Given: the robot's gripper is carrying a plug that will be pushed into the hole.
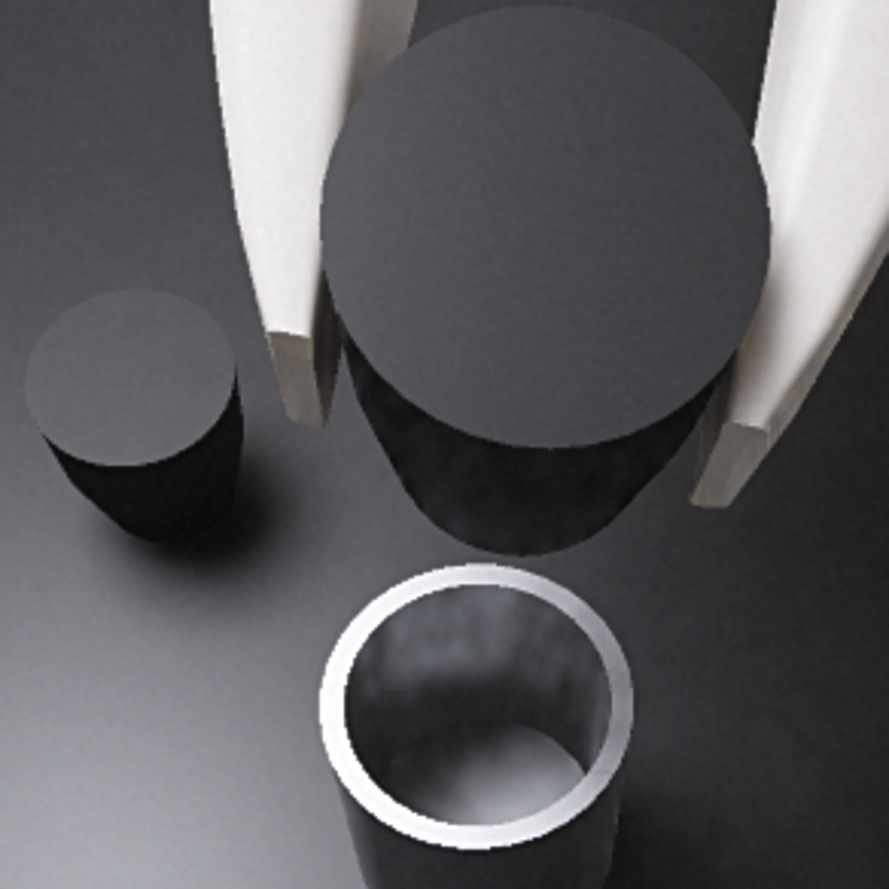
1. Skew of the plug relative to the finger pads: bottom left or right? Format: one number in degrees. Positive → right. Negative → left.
0
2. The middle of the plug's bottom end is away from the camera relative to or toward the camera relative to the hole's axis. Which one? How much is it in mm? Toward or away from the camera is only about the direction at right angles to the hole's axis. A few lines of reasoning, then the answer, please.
Bottom at (520, 425), hole at (476, 702)
Gap along the axis ≈ 39.9 mm
Pushed straight in, it lands at (520, 626)
Its miss has a component of 74.9 px away from the camera
Scale that way ≈ 7.07 px/mm
Offset = 74.9 / 7.07 = 10.6 mm
Final answer: away, 10.6 mm
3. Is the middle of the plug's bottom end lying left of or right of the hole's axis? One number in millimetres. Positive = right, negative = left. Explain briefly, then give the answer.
Bottom at (520, 425), hole at (476, 702)
Gap along the axis ≈ 39.9 mm
Pushed straight in, it lands at (520, 626)
Its miss has a component of 45.7 px right
Scale that way ≈ 7.9 px/mm
Offset = 45.7 / 7.9 = 5.8 mm
Final answer: 5.8
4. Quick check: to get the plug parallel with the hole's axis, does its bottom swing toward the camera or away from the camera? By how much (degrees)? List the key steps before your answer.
If it were straight, the plug would be seen about 37° from end-on
It's seen about 23° from end-on
Its top leans 37 - 23 = 14° toward the camera, so its bottom points away from the camera
Final answer: toward, 14°
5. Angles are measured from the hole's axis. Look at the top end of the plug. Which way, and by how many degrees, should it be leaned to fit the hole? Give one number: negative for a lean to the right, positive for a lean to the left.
+3°
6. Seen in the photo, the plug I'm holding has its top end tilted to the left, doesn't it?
No
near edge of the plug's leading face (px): (522, 556)
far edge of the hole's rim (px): (474, 583)
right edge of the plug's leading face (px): (652, 423)
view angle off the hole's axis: 28°
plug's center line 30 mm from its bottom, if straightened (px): (520, 196)
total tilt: 15°
